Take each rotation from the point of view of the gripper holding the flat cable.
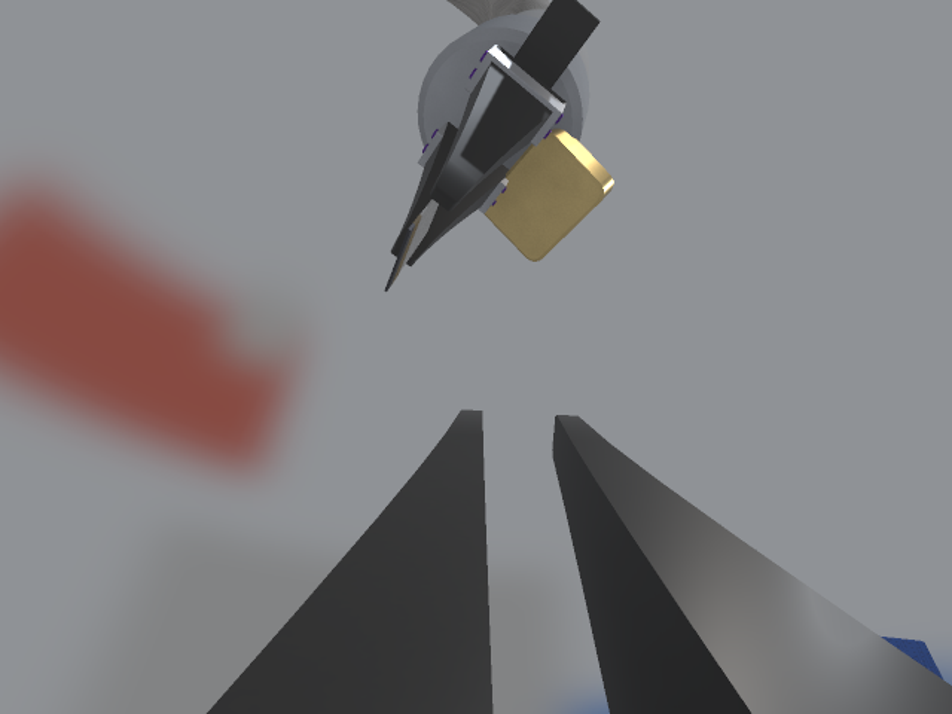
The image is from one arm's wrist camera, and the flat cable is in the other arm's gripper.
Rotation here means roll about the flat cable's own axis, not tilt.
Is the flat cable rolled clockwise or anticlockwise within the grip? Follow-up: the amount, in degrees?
Clockwise, 11.3°
